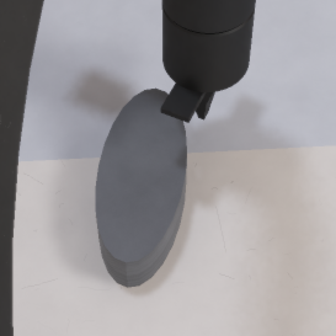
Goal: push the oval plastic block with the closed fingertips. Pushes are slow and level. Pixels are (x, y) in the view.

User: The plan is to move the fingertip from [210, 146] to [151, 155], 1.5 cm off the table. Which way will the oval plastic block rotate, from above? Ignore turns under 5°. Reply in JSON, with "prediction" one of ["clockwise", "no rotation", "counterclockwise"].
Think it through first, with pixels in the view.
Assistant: In the view, it goes mostly left.
The center of mass is at [142, 183].
The push's line passes above the center of mass.
Pushing left, above the center of mass, turns it counterclockwise.
Answer: {"prediction": "counterclockwise"}
